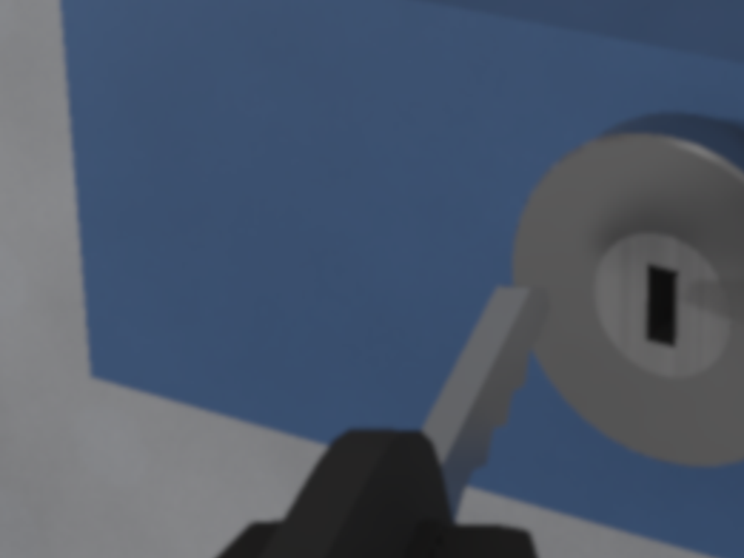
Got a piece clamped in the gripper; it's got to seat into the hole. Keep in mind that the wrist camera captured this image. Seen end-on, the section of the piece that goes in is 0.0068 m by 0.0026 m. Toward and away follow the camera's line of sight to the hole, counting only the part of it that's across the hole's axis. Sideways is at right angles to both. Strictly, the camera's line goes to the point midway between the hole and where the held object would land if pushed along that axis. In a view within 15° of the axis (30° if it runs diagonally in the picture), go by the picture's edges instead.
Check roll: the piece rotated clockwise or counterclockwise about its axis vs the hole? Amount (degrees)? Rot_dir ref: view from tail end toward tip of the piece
Counterclockwise, 1.9 degrees
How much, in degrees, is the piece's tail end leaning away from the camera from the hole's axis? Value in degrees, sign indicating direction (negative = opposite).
-4.3
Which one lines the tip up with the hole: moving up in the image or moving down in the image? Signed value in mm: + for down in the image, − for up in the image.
6.8
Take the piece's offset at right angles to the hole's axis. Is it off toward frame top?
Yes
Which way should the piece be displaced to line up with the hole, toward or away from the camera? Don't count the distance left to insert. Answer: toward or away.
toward
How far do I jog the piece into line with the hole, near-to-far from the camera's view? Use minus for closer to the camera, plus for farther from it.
-5.3 mm
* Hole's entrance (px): [661, 305]
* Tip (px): [532, 296]
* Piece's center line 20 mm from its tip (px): [440, 482]
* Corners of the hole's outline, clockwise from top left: [647, 263], [678, 270], [676, 347], [646, 340]
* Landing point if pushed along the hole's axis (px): [572, 269]
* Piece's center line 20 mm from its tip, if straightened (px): [353, 417]
